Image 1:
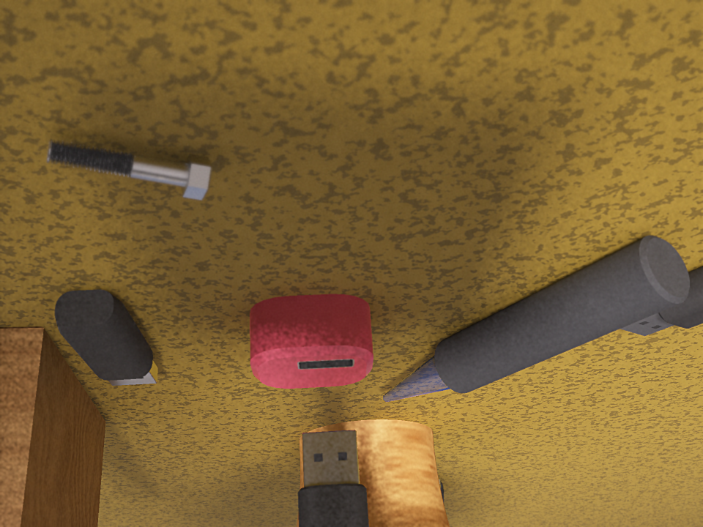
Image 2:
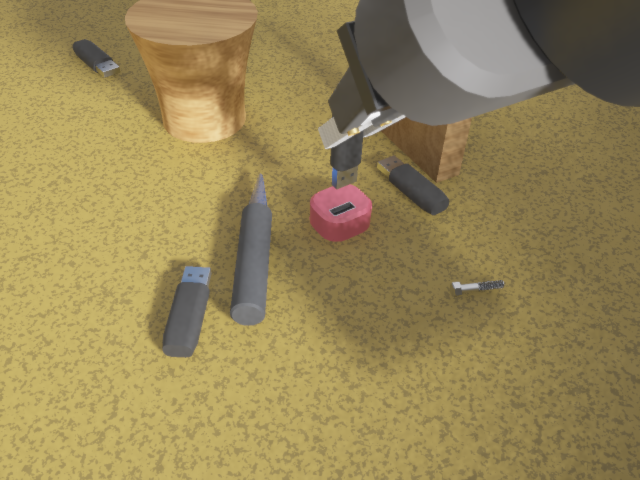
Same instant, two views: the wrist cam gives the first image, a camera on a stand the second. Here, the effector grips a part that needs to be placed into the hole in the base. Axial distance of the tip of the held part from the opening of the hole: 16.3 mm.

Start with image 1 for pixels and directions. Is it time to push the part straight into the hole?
Yes. It's lined up and straight, so guide it straight in.
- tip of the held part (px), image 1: [329, 433]
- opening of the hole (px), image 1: [326, 364]
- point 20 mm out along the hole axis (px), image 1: [330, 450]
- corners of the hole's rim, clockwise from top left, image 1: [298, 361], [353, 359], [352, 366], [299, 368]
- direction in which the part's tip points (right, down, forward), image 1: [-0.06, -0.90, 0.44]
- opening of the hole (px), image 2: [342, 208]
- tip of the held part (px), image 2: [344, 183]
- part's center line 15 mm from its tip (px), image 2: [345, 158]
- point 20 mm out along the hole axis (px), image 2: [344, 177]
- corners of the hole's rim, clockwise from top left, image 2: [329, 210], [349, 201], [355, 207], [334, 216]
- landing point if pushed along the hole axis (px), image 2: [342, 209]
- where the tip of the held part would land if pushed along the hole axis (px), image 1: [326, 363]
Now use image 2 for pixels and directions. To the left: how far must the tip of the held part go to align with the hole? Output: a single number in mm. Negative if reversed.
0
